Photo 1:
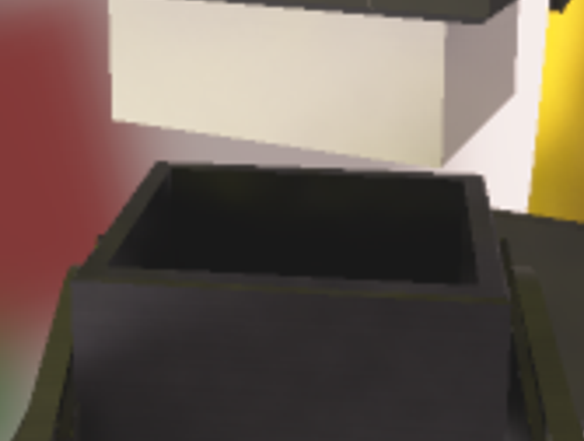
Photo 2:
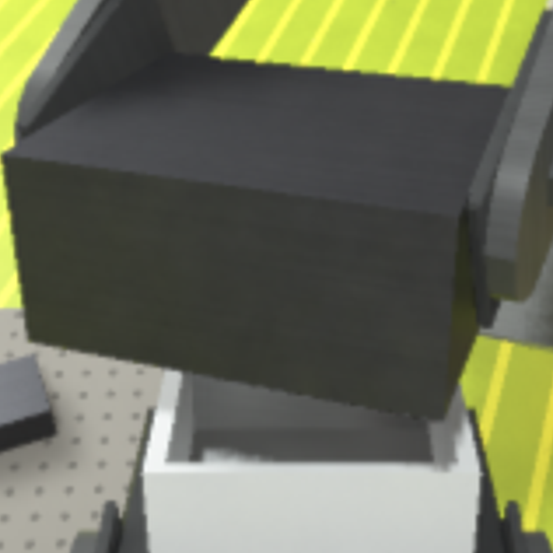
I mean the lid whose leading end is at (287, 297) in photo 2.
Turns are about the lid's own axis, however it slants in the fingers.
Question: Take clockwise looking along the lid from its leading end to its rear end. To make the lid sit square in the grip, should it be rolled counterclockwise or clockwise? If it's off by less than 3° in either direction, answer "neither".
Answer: counterclockwise
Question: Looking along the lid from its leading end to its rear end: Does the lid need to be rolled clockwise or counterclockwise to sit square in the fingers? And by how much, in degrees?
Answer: counterclockwise, 6°
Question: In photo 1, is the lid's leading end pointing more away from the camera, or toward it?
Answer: toward
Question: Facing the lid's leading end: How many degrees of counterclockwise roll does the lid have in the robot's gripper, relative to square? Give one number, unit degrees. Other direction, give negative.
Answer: -6
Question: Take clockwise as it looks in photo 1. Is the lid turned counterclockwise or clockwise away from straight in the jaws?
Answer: clockwise
